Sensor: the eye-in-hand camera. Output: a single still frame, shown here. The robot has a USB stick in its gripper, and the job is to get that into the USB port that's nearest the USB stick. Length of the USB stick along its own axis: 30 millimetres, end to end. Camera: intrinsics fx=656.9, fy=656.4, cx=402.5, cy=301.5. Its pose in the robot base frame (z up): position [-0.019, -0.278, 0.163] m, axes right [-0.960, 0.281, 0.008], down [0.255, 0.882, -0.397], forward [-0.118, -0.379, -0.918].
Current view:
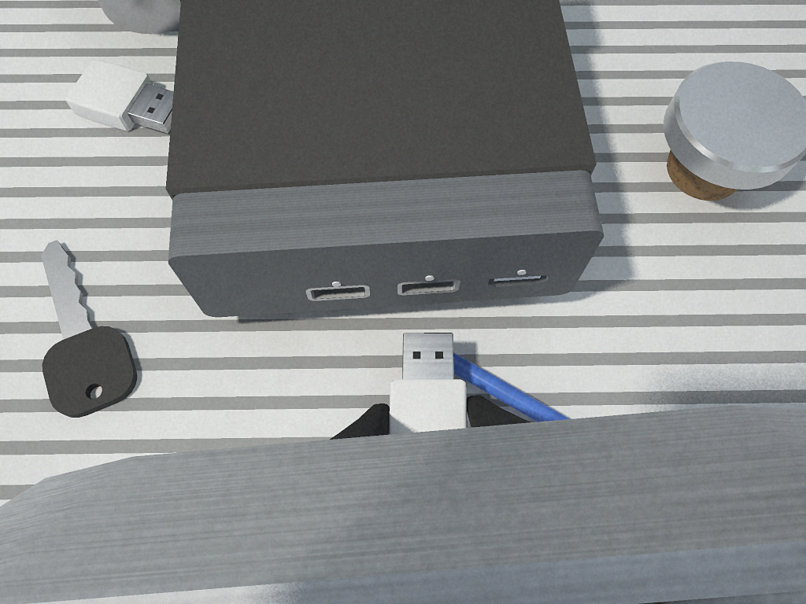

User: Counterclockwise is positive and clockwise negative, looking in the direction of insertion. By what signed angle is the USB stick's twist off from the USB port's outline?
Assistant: +4°
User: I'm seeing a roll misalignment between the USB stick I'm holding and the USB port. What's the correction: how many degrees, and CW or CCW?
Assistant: 4° CW
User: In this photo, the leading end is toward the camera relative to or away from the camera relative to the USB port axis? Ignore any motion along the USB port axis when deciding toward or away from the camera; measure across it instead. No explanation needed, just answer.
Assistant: Away
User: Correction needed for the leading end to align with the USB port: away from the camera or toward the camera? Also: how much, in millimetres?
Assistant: 6 mm toward
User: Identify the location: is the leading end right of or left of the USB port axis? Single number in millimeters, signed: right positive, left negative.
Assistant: -1
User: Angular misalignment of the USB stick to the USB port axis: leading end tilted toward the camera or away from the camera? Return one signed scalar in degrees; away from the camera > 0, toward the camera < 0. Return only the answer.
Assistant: 0
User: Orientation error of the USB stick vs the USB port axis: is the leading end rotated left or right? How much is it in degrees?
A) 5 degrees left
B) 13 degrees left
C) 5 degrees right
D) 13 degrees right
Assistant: C
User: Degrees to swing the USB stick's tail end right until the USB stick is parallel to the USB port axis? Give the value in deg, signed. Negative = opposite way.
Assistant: +5
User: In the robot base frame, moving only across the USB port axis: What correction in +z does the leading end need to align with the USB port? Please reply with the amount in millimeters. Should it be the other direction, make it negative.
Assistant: +7
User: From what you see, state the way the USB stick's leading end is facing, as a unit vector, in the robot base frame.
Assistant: [-0.30, -0.96, 0.01]
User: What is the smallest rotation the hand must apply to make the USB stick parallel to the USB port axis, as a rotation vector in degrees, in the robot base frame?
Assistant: [0, 0, 5]
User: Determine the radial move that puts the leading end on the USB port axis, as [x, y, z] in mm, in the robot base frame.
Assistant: [-0.7, 0.1, 6.6]
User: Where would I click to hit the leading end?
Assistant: (428, 335)
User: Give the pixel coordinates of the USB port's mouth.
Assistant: (428, 287)
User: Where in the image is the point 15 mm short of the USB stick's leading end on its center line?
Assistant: (428, 396)
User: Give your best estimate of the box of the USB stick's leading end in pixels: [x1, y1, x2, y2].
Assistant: [402, 332, 453, 338]
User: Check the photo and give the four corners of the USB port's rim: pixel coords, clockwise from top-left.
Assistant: (401, 284), (456, 280), (454, 290), (401, 293)
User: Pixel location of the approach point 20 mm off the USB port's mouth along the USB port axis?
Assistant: (436, 367)
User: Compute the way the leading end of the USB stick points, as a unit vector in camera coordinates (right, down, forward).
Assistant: [0.01, -0.92, 0.39]
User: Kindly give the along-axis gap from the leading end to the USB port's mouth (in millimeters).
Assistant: 10
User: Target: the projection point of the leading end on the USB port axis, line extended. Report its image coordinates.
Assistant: (432, 325)
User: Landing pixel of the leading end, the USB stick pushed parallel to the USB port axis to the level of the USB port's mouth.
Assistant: (424, 298)
